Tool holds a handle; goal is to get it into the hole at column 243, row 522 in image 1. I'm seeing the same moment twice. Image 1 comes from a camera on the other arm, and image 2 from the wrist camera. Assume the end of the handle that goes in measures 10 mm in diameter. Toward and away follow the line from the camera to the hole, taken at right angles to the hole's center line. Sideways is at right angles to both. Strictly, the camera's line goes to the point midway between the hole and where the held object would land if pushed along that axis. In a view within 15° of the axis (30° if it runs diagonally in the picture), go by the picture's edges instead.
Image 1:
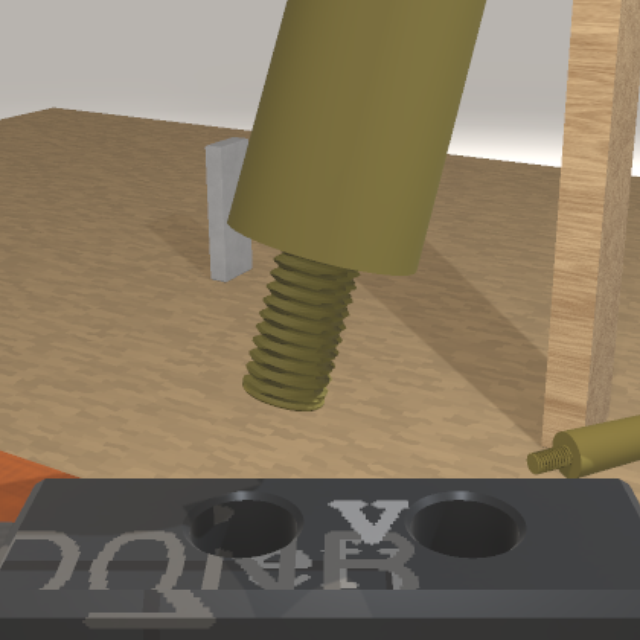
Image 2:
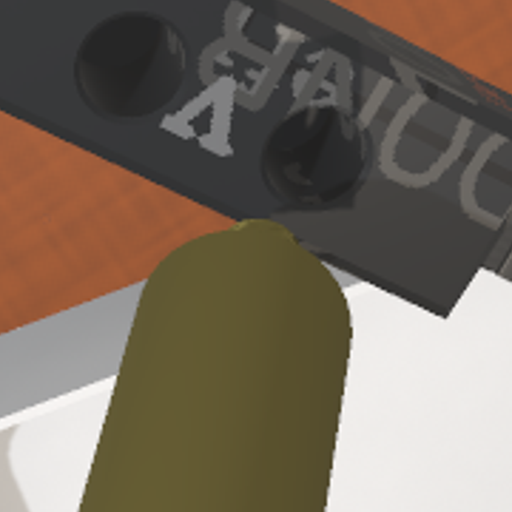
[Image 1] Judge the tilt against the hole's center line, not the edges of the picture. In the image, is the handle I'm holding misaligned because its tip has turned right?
No

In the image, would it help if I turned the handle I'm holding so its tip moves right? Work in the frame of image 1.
Yes

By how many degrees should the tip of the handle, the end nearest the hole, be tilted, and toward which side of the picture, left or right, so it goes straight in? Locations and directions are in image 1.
15° to the right

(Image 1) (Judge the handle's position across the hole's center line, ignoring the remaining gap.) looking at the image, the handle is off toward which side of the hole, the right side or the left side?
the right side

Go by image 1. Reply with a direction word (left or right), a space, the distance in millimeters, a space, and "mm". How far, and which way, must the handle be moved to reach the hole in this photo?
left 4.6 mm

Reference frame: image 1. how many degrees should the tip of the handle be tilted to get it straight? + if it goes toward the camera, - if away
-7°

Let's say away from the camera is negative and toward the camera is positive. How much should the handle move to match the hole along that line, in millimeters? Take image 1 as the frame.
+10.1 mm
